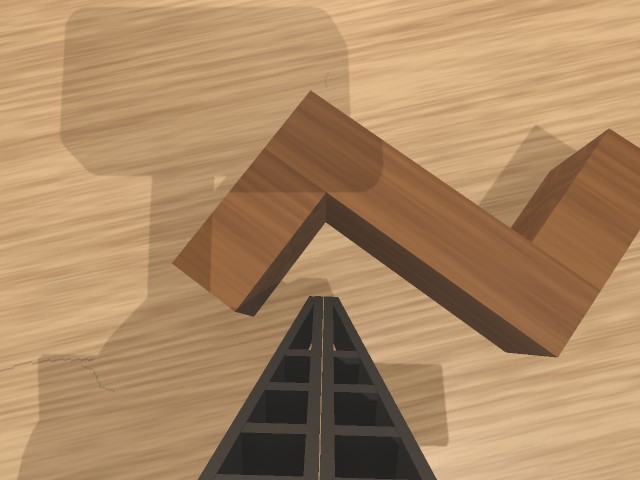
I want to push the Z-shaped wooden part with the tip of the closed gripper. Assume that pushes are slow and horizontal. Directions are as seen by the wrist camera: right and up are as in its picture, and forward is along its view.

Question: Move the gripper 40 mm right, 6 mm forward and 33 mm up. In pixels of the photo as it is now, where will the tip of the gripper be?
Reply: [471, 186]

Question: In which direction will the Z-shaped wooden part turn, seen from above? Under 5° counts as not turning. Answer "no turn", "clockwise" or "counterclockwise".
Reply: no turn
